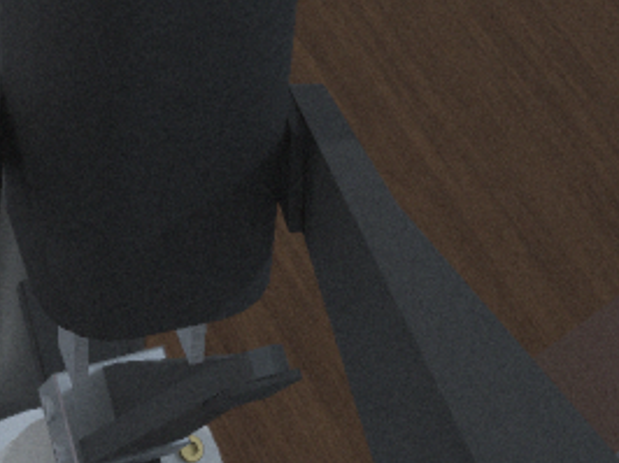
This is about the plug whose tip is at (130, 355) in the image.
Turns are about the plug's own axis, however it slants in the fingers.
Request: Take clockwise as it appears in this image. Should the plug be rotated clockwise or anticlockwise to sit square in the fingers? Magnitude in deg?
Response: clockwise, 15.1°

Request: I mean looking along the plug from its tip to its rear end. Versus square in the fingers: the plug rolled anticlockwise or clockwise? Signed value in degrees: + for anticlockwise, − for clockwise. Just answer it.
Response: -15.1

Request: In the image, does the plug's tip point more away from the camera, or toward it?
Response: away
